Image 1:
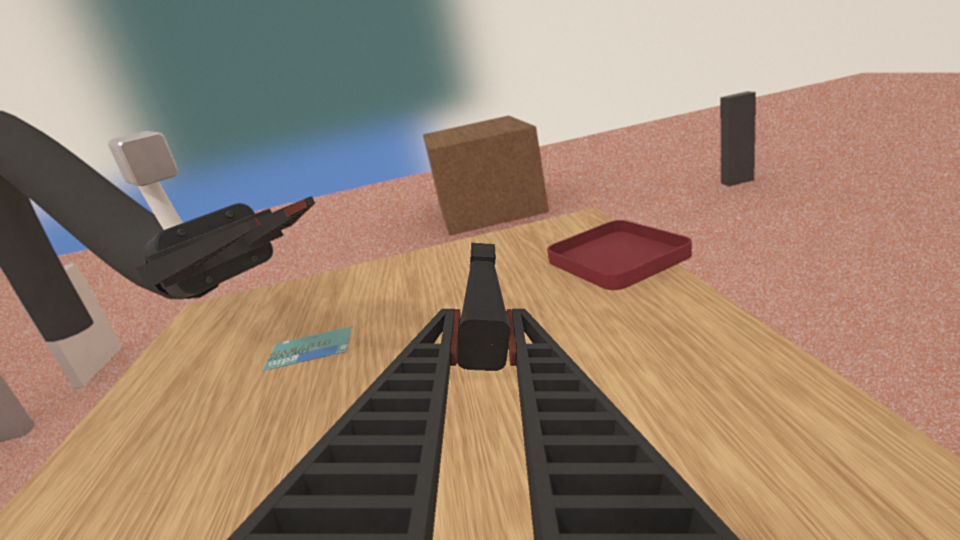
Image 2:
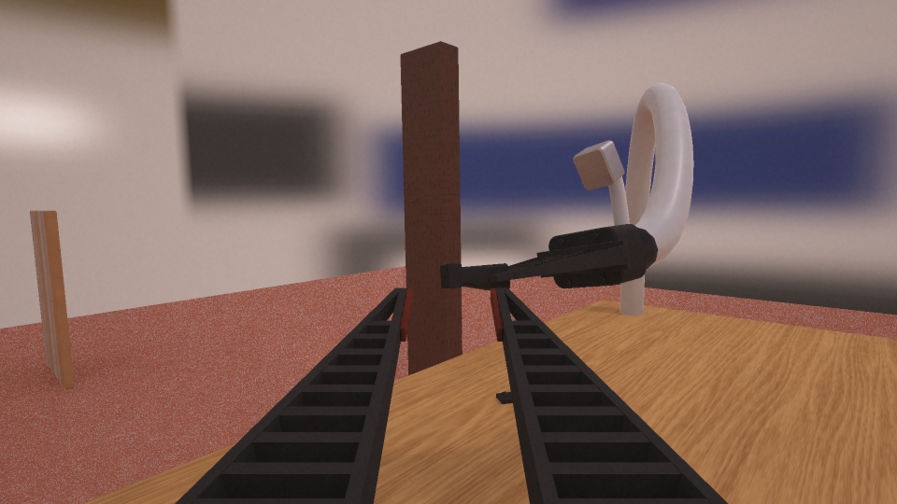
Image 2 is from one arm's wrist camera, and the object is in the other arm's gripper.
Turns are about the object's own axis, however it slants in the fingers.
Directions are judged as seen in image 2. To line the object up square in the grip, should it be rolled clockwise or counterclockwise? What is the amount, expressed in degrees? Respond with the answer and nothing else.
4° clockwise
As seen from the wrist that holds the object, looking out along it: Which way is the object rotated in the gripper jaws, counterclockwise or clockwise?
Clockwise
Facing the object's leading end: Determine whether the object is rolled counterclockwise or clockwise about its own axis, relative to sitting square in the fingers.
Counterclockwise
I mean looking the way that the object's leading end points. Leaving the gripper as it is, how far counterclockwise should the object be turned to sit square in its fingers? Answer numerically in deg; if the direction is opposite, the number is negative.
4
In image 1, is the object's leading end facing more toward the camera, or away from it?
Away
